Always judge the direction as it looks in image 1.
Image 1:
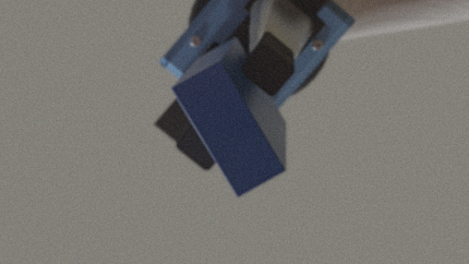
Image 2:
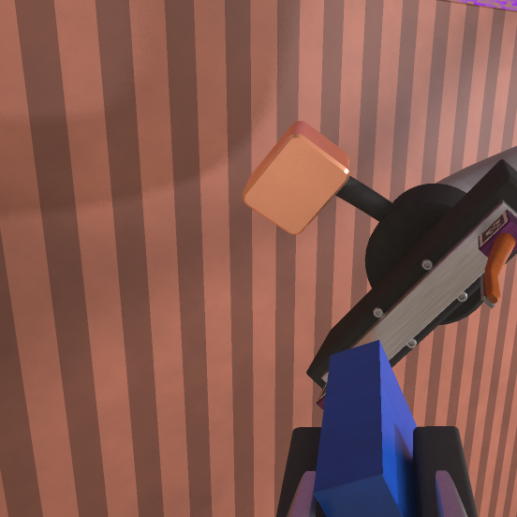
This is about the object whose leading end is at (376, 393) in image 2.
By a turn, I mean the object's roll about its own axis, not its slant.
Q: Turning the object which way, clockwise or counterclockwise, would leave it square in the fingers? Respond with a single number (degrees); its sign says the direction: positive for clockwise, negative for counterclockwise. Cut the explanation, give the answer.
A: -20

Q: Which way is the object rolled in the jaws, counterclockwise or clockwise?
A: Clockwise

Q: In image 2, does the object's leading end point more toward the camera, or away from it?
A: Away
